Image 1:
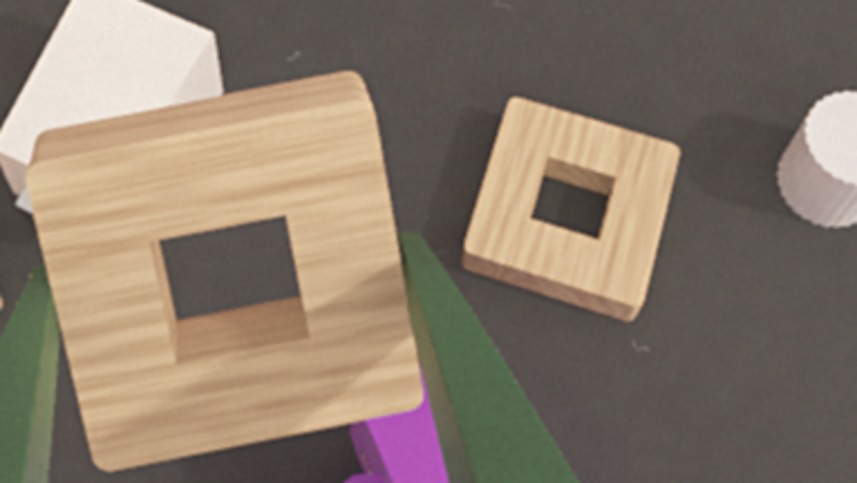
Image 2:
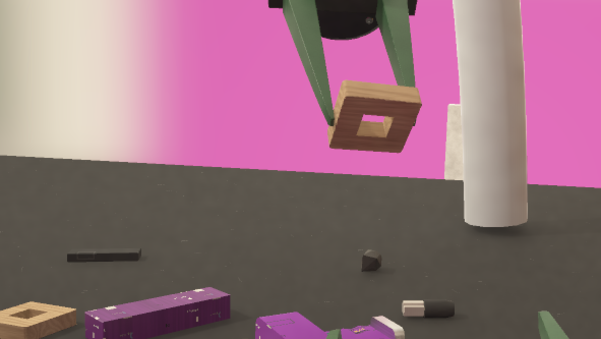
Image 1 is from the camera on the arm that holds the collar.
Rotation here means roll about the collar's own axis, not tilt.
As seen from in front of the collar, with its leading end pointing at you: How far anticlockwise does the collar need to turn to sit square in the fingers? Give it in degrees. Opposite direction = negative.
7
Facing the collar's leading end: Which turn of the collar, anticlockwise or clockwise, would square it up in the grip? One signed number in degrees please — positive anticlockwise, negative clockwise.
7
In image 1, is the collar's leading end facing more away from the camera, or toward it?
Away
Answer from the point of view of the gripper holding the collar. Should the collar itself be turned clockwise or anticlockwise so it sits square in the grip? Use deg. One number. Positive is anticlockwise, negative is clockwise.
-7
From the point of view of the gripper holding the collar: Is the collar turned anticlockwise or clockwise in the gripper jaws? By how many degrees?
Anticlockwise, 7 degrees
